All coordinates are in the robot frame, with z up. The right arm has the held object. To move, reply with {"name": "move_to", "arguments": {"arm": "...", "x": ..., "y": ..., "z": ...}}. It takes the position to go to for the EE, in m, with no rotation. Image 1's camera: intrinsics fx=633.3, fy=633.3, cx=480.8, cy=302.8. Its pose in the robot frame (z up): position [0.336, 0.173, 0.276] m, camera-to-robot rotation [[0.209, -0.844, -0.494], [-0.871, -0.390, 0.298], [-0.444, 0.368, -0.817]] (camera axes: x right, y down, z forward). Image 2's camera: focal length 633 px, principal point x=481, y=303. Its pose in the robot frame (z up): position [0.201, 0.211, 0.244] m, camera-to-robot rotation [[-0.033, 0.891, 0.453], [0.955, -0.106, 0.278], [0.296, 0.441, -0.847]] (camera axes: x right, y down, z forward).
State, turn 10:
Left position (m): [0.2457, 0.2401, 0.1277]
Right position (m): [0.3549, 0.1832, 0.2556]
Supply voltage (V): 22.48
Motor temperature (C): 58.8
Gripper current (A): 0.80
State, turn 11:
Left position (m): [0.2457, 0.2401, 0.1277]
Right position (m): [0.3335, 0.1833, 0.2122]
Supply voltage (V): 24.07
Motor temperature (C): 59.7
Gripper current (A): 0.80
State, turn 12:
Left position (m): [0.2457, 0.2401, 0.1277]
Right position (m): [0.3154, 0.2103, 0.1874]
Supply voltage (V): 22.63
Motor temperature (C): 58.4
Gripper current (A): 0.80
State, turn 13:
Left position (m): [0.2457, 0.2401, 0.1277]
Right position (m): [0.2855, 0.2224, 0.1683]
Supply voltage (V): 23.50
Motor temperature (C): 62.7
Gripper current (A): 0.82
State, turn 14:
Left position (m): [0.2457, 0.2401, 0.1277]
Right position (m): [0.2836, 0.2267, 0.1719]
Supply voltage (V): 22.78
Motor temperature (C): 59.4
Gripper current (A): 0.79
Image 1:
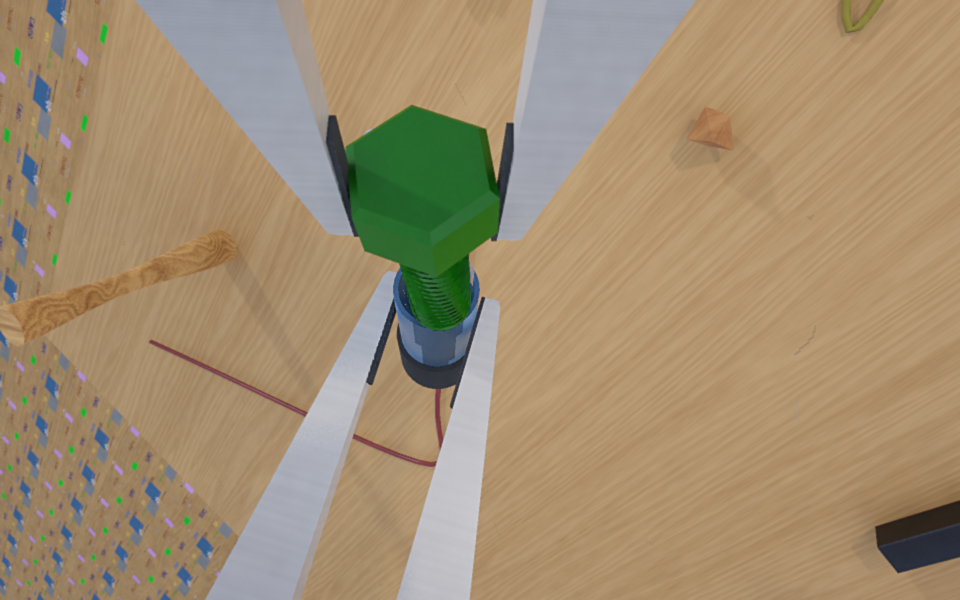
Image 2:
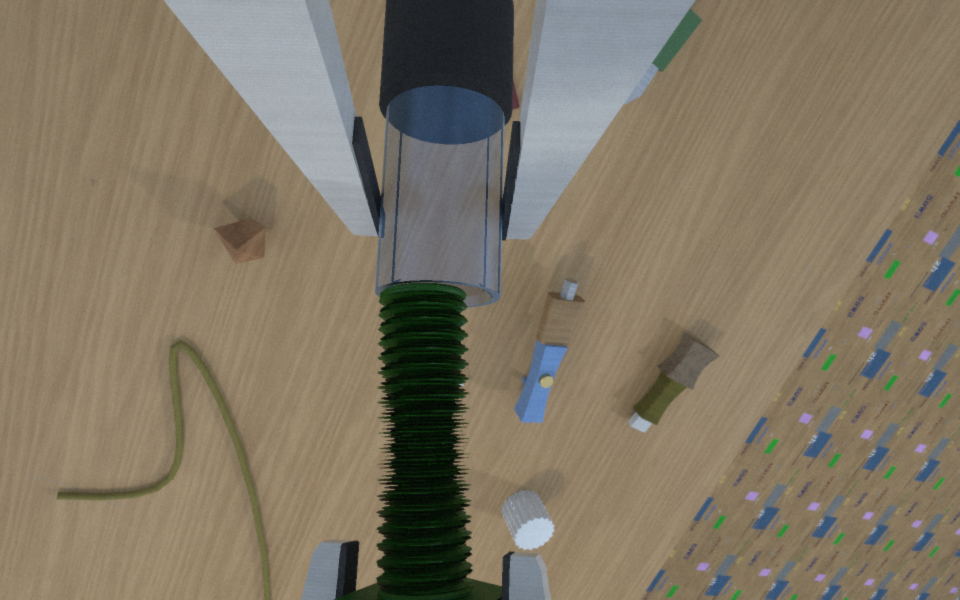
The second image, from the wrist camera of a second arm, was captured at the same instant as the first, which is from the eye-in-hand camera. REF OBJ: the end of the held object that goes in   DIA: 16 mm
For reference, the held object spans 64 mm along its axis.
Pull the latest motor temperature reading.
59.4 C
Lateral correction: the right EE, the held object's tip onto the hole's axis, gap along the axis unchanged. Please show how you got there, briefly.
Now at [0.2836, 0.2267, 0.1719]
Move by [0.0026, 0.0033, -0.0023]
x: 0.2836 + 0.0026 = 0.2862
y: 0.2267 + 0.0033 = 0.2300
z: 0.1719 - 0.0023 = 0.1696
Answer: {"name": "move_to", "arguments": {"arm": "right", "x": 0.2862, "y": 0.2300, "z": 0.1696}}
